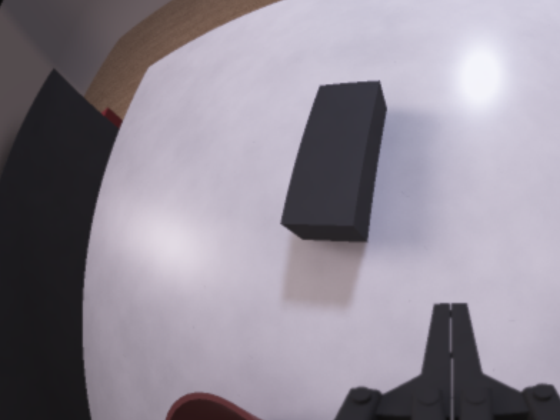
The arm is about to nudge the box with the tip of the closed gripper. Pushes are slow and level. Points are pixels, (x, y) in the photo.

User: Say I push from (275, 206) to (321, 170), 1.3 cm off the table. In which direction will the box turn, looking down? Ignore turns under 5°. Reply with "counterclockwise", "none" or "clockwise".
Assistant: counterclockwise
